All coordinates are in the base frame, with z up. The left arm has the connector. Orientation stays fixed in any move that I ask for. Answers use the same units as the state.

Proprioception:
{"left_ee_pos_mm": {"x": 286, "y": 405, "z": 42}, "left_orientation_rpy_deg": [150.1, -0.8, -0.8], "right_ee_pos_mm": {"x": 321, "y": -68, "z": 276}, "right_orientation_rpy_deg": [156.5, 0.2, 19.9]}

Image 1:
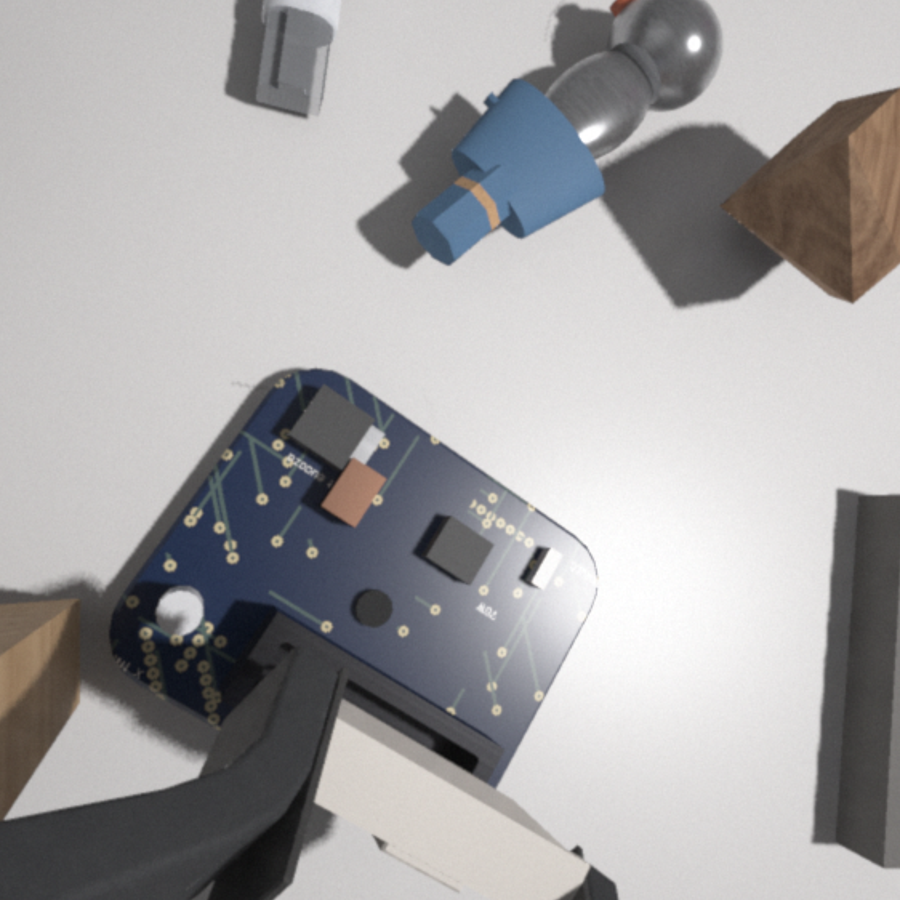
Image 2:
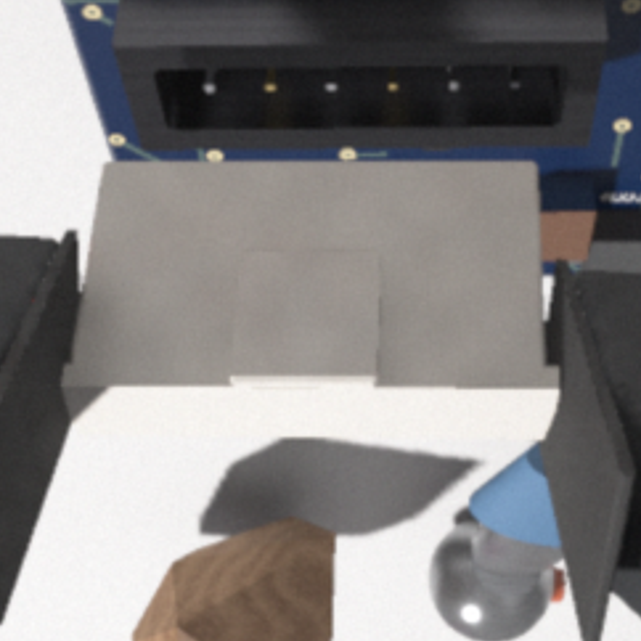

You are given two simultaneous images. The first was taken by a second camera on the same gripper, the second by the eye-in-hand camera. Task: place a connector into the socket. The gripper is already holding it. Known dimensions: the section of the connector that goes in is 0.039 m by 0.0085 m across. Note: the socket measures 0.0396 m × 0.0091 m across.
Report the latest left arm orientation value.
[150.1, -0.8, -0.8]
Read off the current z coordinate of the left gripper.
42
